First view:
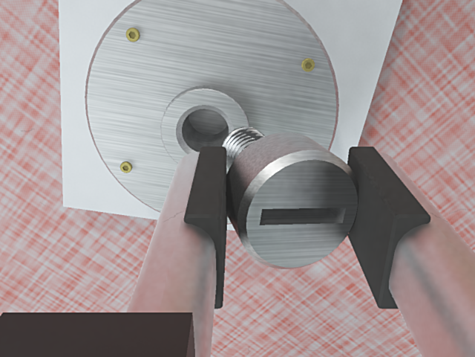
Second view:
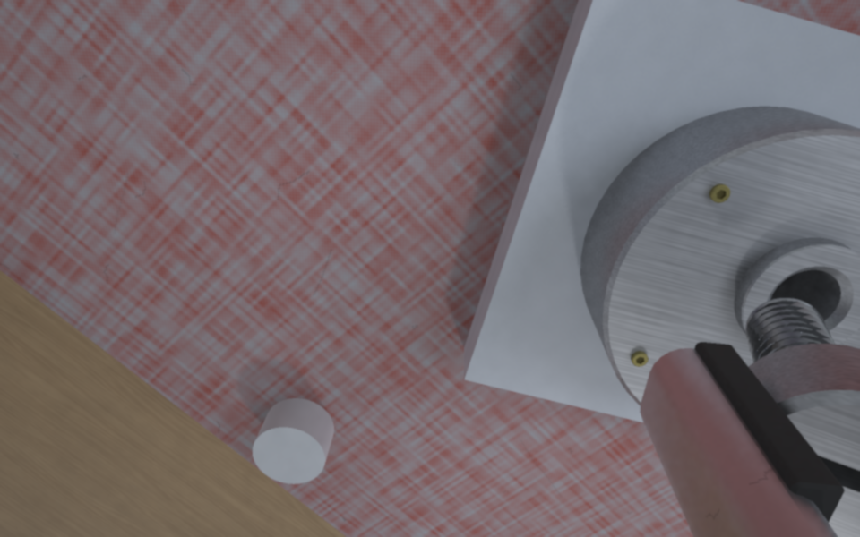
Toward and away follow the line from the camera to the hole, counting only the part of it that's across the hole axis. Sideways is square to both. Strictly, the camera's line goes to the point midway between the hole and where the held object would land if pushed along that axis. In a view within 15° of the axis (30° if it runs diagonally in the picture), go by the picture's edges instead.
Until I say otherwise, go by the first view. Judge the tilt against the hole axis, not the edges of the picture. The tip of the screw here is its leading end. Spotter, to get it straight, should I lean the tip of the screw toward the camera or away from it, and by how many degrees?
Toward the camera, 4°
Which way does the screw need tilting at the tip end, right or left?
Right
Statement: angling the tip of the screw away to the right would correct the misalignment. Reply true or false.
true
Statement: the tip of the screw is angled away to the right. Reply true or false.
false
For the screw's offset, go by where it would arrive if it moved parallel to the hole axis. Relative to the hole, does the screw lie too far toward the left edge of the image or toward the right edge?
It lies too far toward the right edge.
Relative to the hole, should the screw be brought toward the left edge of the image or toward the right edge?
It should be brought toward the left edge.
